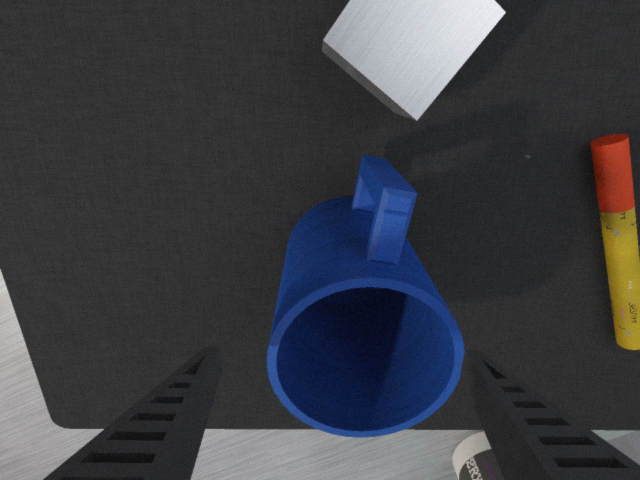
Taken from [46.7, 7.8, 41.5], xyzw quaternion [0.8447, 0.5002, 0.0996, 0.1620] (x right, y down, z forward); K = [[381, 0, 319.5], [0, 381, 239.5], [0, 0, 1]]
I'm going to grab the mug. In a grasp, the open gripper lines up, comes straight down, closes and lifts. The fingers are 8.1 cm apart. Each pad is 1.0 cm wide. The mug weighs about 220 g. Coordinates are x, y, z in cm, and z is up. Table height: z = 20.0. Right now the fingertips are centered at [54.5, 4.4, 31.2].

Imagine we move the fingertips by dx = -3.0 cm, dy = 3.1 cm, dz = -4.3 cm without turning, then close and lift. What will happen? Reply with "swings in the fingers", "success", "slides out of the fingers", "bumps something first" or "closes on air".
success

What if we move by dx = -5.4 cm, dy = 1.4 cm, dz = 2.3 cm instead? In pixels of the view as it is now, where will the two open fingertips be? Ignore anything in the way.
[112, 233] and [471, 240]

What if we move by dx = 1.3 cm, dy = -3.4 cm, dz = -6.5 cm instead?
[210, 320] and [366, 322]

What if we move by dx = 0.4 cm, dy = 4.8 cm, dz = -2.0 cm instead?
[349, 276] and [570, 280]

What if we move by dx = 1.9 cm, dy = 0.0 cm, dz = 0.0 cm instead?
[251, 398] and [481, 400]
